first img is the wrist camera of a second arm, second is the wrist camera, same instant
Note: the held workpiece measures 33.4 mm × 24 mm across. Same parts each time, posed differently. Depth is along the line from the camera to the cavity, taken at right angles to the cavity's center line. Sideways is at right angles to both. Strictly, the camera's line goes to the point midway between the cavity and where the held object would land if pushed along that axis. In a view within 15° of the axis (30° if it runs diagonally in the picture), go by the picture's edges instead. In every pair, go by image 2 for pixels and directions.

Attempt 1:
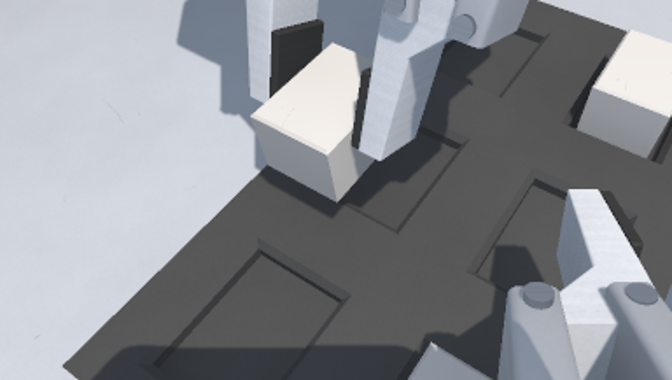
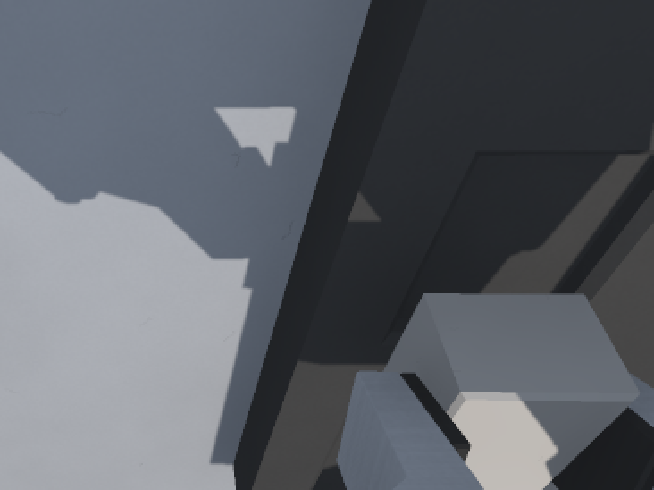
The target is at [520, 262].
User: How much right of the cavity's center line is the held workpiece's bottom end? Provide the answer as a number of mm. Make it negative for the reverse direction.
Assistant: -14
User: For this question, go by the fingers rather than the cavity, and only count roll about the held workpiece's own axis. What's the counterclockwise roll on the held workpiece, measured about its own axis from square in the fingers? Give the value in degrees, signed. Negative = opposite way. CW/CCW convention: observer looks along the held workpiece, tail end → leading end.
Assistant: 0.0
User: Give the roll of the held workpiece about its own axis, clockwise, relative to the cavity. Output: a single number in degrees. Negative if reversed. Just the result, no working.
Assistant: 0.0
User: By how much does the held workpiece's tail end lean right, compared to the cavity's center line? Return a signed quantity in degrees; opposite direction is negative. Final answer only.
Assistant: -0.3
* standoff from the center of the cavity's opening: 12 mm

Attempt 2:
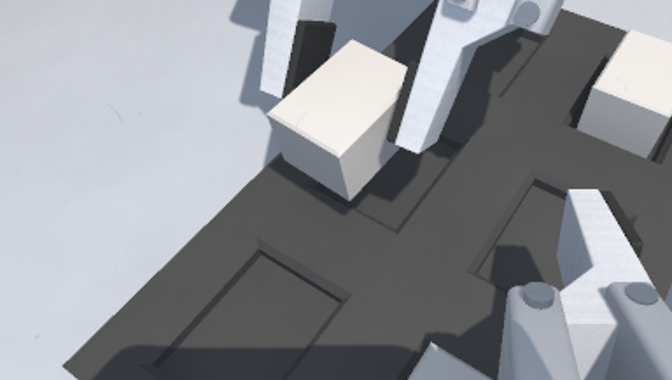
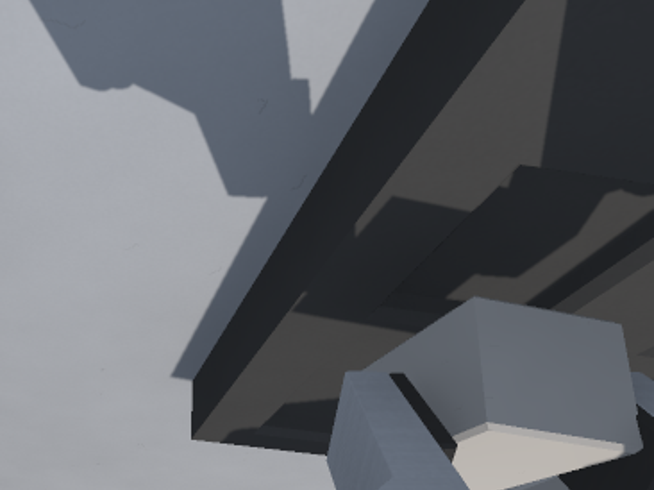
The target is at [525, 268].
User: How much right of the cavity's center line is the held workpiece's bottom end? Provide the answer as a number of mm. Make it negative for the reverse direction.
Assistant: -10
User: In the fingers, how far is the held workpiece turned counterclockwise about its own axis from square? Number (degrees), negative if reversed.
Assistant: -11.4
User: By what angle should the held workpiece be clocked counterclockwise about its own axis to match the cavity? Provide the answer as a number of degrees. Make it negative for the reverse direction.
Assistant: 4.1
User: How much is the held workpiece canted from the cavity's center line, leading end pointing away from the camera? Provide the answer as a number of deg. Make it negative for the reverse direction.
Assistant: -2.3
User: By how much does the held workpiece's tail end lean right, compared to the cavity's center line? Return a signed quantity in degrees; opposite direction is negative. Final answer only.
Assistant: -2.2
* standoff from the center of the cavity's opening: 12 mm

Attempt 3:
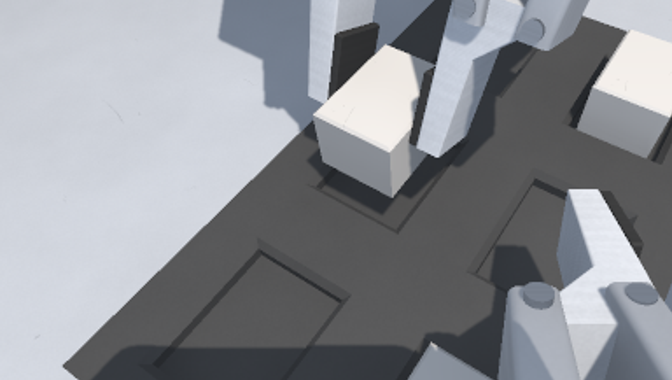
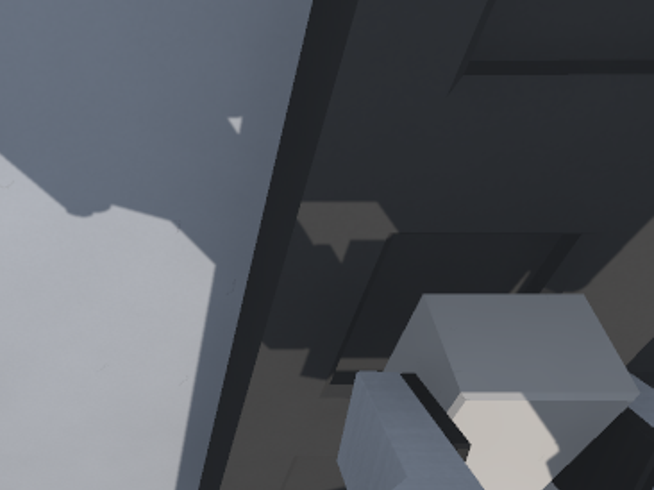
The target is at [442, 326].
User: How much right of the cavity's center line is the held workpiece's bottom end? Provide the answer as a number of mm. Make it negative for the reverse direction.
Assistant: 0
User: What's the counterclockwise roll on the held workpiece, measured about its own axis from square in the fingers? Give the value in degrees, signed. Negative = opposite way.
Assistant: 0.0
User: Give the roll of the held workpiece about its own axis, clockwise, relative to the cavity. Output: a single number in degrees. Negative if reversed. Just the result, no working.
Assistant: 0.0
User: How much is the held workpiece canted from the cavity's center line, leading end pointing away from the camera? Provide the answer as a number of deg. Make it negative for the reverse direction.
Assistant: 0.0
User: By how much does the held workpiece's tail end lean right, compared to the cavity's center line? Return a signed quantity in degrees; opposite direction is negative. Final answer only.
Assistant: 0.0
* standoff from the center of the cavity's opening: 8 mm

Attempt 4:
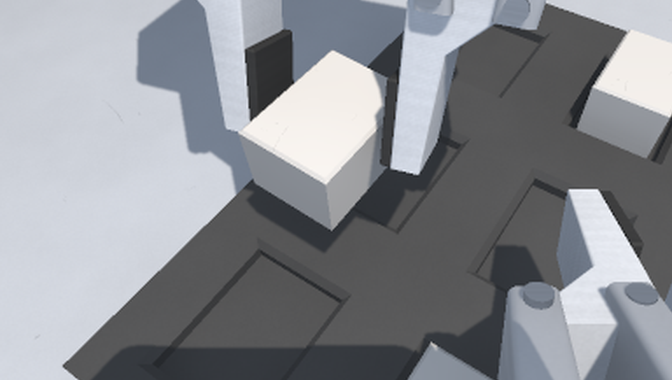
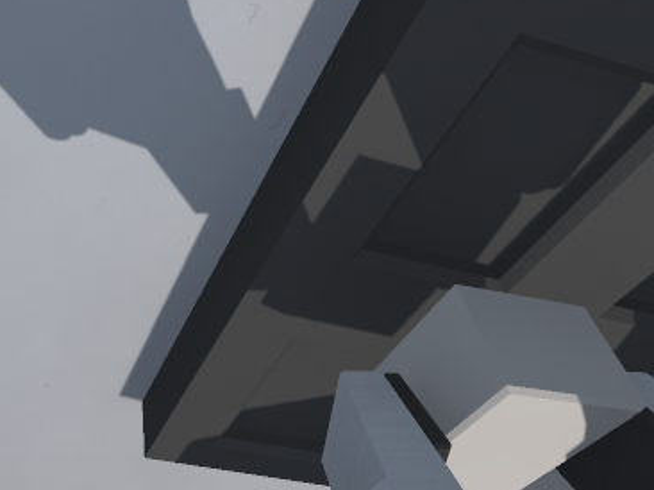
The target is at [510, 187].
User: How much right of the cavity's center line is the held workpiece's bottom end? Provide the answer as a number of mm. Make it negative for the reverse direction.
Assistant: -19
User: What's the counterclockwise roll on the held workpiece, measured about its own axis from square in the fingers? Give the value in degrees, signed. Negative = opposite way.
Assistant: -15.7
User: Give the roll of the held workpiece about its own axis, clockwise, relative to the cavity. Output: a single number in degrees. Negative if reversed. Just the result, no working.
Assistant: 0.4
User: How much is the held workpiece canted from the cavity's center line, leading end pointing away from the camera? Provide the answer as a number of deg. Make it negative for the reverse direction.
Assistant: -3.0
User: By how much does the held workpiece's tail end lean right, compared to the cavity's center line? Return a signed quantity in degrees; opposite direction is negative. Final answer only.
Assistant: 2.7
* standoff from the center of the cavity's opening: 20 mm

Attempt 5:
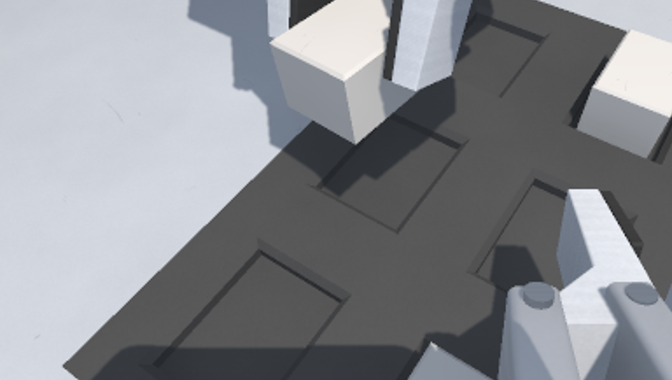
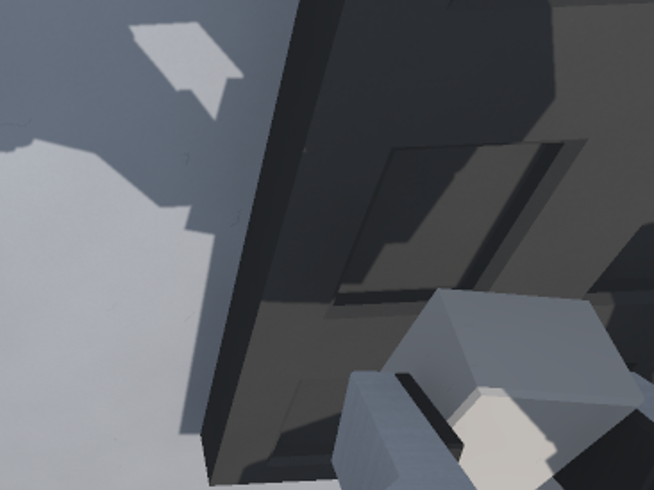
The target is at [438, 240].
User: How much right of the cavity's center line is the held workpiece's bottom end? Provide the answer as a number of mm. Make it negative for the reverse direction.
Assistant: -6
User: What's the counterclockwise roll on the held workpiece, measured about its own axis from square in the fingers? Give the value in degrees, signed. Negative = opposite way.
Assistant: -6.2
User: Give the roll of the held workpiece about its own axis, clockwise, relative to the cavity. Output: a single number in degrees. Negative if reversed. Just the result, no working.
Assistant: 6.2
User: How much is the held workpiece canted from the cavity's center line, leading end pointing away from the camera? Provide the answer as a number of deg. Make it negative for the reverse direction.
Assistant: 3.7
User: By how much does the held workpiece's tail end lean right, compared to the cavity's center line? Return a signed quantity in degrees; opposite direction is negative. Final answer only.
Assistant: -2.2
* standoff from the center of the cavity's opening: 27 mm

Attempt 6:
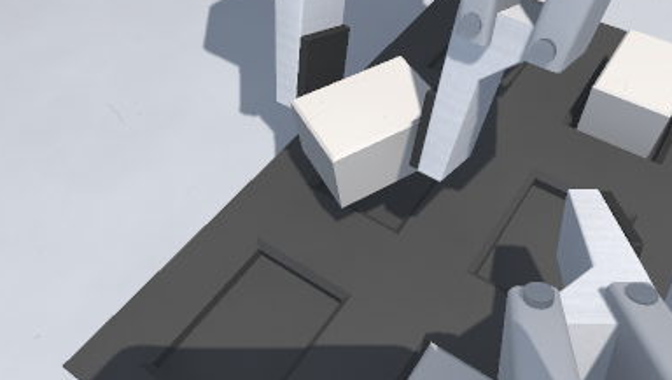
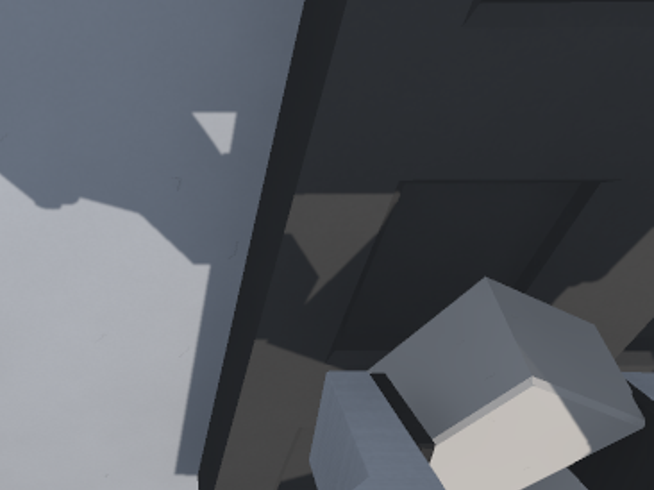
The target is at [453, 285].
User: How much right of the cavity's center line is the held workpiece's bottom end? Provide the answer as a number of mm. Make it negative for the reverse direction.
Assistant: -4
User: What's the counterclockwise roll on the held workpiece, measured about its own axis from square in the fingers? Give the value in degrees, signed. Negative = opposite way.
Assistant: -25.5
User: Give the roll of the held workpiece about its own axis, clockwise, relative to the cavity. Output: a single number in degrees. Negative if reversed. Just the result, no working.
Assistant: 25.5
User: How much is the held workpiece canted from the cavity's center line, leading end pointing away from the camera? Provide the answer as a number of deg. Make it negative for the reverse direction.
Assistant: 0.0
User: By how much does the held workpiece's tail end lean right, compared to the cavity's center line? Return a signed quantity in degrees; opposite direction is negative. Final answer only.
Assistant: 0.0
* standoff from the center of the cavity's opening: 10 mm
